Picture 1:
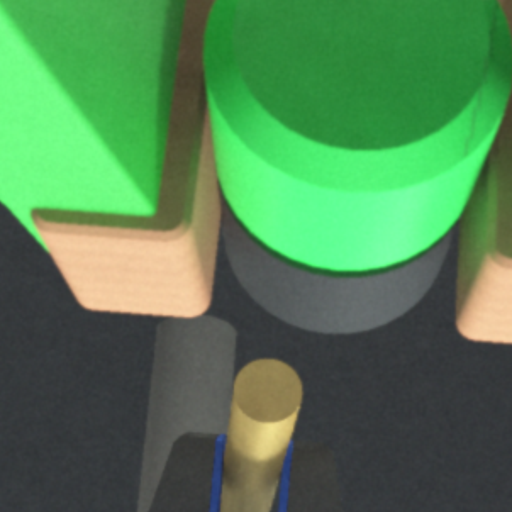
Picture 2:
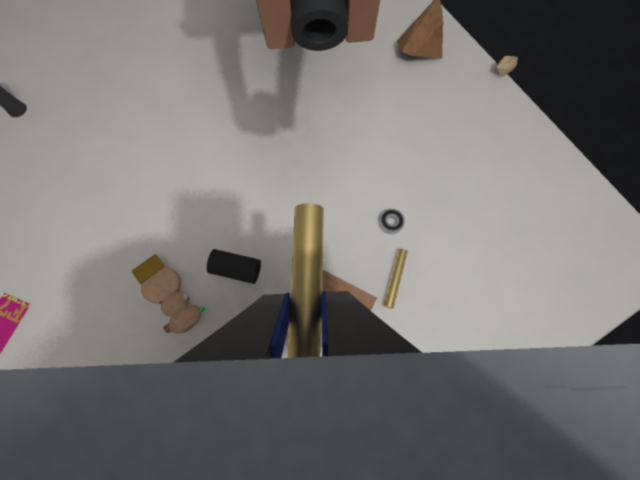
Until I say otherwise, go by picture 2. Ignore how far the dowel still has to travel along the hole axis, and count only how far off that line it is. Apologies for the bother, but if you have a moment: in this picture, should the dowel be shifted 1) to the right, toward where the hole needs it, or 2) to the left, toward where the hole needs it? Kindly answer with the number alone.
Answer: 1
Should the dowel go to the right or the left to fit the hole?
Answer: It should go to the right.
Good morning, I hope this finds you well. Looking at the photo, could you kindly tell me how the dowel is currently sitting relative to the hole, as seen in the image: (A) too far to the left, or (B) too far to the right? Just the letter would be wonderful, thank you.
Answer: A
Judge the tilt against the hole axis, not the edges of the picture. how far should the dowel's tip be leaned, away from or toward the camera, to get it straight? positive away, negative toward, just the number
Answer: -8.3°
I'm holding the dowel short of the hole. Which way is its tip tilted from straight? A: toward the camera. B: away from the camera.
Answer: B
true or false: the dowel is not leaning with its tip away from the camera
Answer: false
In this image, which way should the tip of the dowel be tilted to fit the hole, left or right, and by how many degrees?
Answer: Left, 4.0 degrees
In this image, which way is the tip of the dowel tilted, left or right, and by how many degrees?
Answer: Right, 4.0 degrees
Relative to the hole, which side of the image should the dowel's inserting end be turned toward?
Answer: Left
